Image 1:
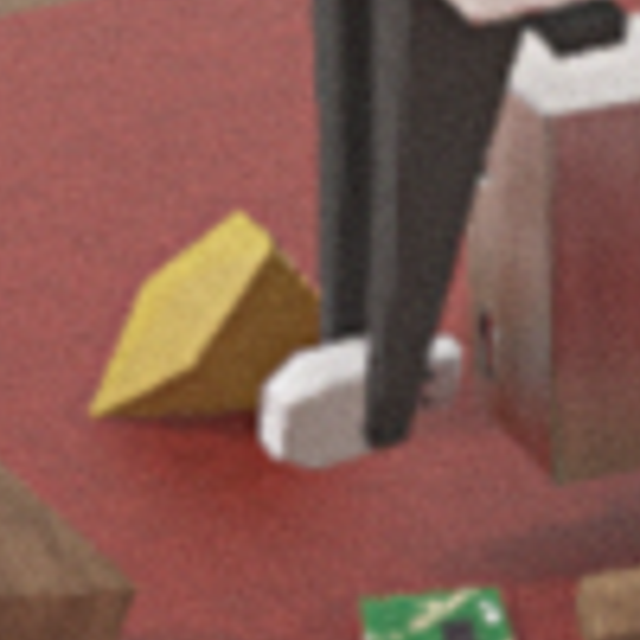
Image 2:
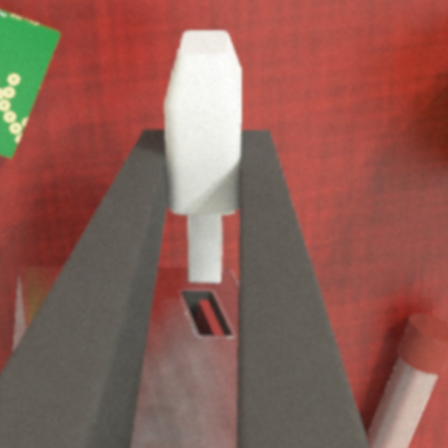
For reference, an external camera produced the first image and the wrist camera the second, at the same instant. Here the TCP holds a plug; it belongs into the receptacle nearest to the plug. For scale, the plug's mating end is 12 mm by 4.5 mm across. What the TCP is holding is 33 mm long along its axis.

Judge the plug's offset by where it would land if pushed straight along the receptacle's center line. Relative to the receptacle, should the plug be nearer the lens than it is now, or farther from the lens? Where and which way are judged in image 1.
Nearer
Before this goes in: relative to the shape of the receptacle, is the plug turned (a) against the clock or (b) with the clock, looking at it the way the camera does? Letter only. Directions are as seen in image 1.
b
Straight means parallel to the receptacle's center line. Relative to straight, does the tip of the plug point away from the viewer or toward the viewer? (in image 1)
away
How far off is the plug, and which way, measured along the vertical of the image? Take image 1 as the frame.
3 mm toward the bottom
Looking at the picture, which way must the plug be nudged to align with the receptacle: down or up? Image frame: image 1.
Up
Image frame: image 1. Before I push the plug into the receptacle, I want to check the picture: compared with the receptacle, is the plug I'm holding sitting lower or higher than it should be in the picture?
lower
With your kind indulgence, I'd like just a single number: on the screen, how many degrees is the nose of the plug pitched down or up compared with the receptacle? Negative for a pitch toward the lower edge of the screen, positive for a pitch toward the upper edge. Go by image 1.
+4°
